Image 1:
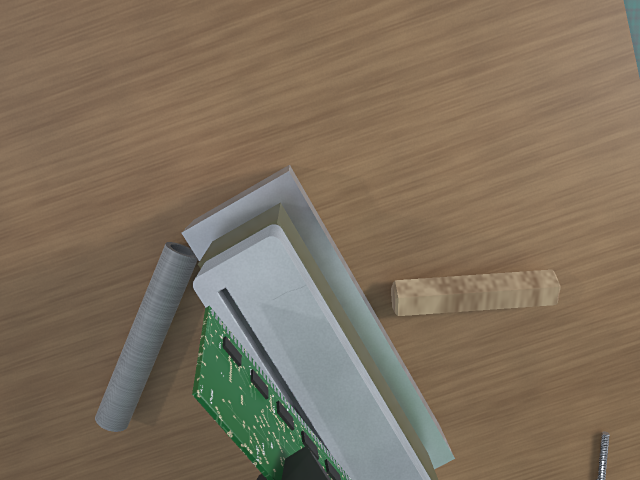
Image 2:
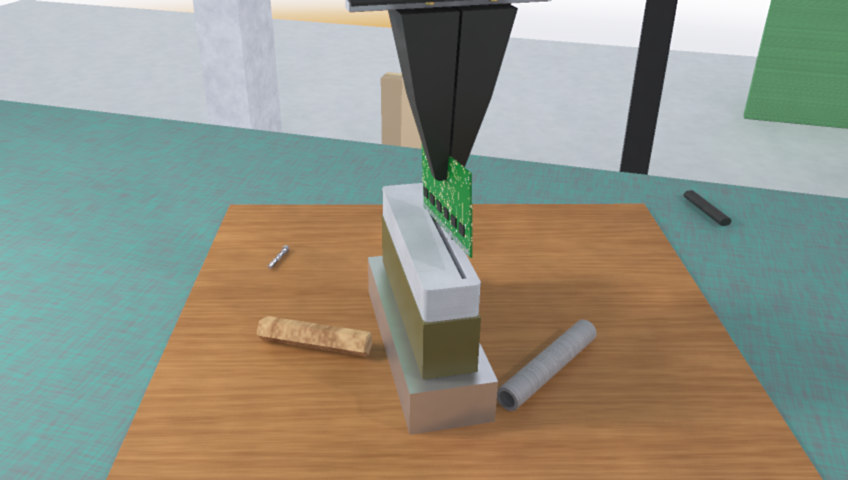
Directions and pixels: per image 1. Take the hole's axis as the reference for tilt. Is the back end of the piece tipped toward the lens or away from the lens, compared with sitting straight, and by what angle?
Away from the lens, 6°
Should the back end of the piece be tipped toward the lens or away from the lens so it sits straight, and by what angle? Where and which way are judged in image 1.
Toward the lens, 6°
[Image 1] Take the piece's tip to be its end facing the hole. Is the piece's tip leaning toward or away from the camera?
It's leaning toward the camera.
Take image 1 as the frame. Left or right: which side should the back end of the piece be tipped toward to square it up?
Left
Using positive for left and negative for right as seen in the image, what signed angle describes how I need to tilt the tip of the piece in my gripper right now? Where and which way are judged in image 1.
-5°
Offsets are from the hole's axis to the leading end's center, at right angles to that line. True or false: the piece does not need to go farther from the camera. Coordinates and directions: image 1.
False
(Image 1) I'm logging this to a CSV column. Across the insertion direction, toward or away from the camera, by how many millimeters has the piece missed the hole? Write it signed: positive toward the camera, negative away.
1.4
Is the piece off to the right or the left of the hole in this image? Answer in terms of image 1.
The left
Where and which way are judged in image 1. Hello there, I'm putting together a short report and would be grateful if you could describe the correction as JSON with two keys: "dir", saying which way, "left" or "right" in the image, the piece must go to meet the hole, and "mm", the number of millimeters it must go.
{"dir": "right", "mm": 0.7}
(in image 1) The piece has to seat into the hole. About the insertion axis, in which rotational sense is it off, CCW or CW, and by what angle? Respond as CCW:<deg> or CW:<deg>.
CCW:4
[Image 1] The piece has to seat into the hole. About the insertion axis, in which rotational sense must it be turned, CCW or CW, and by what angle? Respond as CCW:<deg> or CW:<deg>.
CW:4
